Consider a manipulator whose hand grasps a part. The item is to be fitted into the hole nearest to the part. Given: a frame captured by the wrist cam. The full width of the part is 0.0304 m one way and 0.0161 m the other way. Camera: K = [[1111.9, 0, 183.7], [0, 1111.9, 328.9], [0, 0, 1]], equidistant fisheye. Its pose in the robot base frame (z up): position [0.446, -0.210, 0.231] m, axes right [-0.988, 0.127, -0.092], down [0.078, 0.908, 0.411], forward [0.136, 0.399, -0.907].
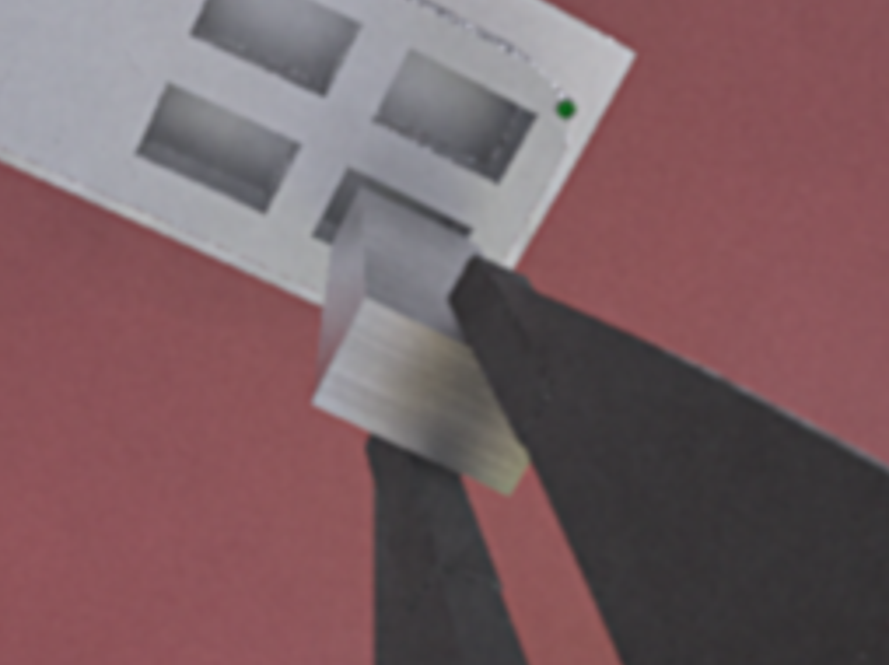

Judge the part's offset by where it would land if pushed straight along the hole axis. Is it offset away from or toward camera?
Away
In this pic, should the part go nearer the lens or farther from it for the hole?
Nearer
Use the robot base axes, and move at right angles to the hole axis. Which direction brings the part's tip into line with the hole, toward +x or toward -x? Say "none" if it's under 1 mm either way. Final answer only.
+x
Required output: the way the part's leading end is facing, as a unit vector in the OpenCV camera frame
[0.15, -0.25, 0.96]
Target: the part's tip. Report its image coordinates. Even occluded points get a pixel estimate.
x=404, y=246
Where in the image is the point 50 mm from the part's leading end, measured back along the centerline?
x=416, y=295
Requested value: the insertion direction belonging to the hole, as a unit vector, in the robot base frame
[0.00, 0.00, -1.00]
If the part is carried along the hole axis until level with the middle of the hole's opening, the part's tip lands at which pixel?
x=403, y=242
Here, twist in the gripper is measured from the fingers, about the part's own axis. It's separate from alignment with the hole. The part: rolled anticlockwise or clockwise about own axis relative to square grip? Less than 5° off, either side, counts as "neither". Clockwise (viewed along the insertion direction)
neither
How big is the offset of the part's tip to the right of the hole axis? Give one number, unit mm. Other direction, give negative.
1.8
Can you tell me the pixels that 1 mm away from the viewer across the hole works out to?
4.1
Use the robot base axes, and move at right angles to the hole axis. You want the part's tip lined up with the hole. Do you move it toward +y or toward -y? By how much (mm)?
-y, 2.6 mm
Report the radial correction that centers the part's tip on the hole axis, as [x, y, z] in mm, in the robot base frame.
[2.3, -2.6, 0.0]
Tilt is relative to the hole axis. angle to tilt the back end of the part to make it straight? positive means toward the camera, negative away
-9.9°
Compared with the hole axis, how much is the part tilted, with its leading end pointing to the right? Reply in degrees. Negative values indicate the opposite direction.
0.3
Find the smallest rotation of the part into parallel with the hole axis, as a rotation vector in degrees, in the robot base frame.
[-10, -2, 0]
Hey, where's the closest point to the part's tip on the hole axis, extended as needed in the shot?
x=394, y=236
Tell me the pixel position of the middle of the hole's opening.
x=393, y=232
